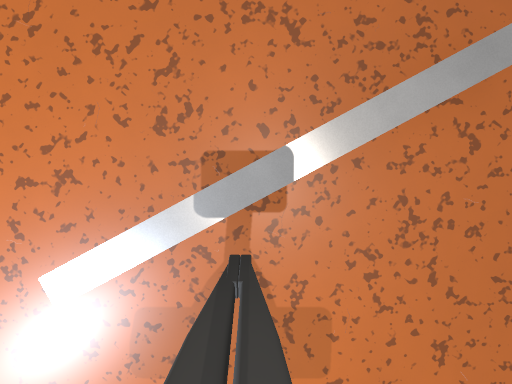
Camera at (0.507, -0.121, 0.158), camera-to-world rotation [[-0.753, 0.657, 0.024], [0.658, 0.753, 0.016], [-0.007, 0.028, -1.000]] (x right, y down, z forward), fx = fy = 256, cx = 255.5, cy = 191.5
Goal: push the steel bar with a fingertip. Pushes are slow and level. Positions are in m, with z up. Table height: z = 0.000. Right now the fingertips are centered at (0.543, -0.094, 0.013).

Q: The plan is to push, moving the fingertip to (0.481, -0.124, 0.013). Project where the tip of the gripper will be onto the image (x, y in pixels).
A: (288, 151)

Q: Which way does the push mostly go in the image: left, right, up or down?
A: up

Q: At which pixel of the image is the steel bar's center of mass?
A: (276, 170)

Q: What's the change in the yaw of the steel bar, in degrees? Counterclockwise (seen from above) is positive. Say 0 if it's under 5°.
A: 0

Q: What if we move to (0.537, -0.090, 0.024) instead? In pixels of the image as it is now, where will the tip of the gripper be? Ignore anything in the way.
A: (254, 266)

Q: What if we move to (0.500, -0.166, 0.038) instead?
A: (205, 102)

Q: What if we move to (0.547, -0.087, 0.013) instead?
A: (244, 275)

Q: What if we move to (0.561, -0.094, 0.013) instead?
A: (217, 282)
